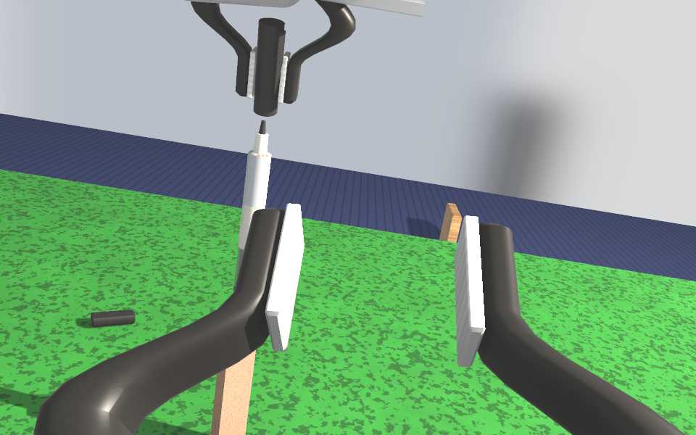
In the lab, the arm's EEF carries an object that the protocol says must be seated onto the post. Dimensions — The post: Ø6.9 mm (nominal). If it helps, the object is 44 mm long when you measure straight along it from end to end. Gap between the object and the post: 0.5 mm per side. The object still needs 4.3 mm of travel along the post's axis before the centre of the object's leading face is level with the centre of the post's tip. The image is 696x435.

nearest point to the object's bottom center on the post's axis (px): (264, 112)

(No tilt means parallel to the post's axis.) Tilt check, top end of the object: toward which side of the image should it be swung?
Right

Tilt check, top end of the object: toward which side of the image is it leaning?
Left
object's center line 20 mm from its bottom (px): (268, 72)
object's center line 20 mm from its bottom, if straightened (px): (270, 69)

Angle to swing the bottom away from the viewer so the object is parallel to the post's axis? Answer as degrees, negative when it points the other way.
-16.9
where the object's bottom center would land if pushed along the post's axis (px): (264, 120)

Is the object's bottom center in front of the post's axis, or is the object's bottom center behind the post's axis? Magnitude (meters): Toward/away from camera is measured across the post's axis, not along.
Can't tell exactly from this view: probably between 0.0010 m in front and 0.0110 m behind. A closer look or another angle would help.
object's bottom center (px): (265, 111)
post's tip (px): (263, 120)
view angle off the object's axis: 64.0°
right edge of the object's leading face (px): (277, 112)
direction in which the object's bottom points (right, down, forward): [-0.15, 0.81, 0.57]
